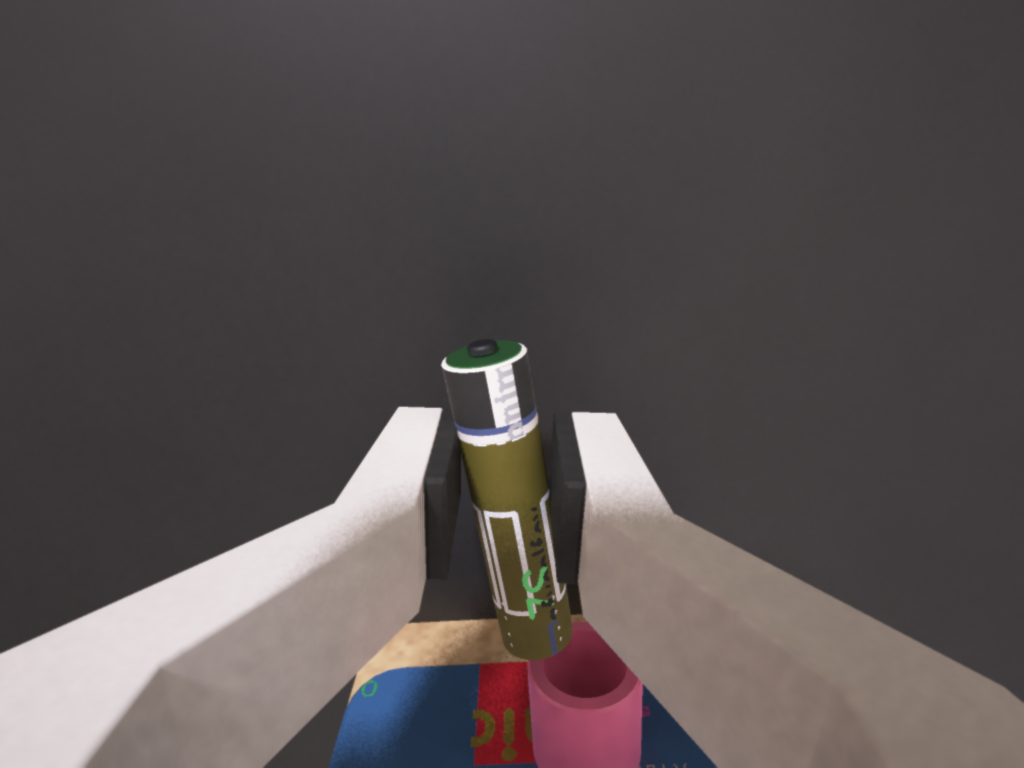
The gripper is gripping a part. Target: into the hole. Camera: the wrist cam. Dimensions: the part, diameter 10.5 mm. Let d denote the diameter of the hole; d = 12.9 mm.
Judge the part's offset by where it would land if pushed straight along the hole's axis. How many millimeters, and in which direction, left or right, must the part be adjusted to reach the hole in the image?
6.8 mm, right
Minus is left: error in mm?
-6.8 mm
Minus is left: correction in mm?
6.8 mm
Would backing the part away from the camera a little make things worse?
No
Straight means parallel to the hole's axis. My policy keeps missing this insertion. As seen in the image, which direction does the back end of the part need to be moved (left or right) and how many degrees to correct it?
Right, 6 degrees
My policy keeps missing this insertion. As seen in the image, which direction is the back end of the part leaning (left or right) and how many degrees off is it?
Left, 6 degrees
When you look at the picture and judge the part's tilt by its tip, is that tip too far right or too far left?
The tip is too far right.
